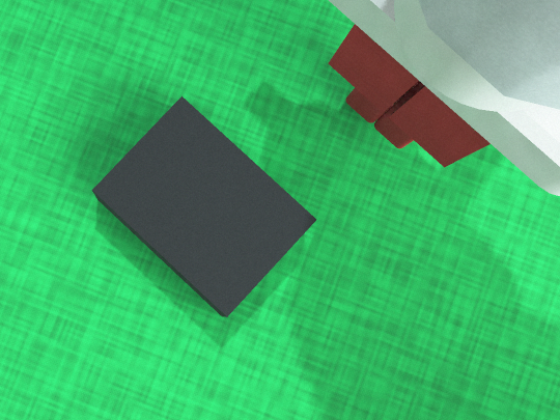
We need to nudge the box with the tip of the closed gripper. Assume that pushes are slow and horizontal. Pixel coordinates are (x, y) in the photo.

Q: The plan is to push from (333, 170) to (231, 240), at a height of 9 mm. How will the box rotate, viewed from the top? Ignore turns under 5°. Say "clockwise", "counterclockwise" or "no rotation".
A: clockwise
